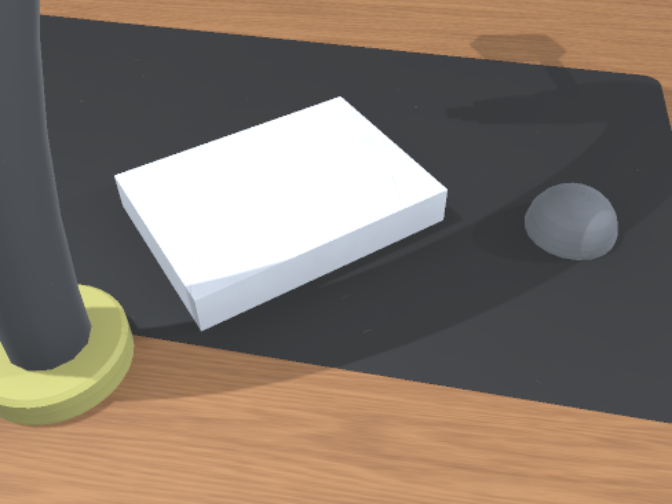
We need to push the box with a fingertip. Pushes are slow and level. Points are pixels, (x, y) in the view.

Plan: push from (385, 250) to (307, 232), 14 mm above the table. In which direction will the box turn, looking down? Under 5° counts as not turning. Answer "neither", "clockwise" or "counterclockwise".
clockwise

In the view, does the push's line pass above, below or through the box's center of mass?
Below it

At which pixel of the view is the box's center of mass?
(280, 198)
